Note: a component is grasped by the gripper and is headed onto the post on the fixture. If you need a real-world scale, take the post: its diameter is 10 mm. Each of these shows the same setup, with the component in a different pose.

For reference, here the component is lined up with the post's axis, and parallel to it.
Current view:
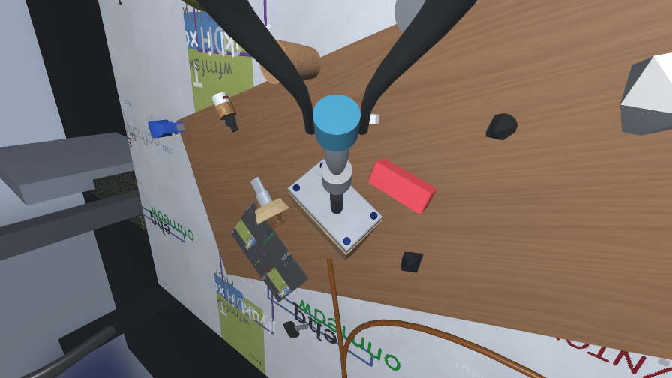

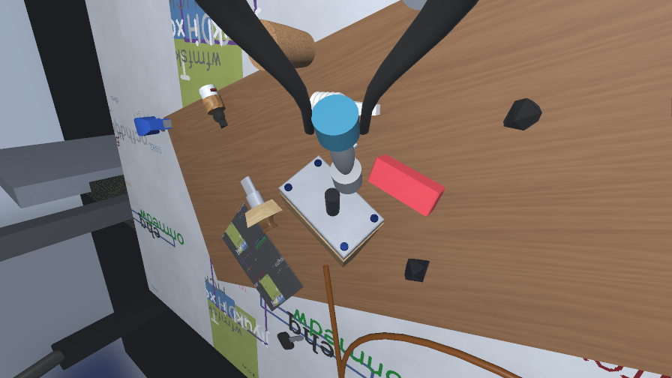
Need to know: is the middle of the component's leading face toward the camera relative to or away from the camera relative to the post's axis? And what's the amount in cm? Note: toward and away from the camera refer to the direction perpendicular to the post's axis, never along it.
Away, 0.93 cm
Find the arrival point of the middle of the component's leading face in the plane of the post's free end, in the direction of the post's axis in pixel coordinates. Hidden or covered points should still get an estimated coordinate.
(347, 182)
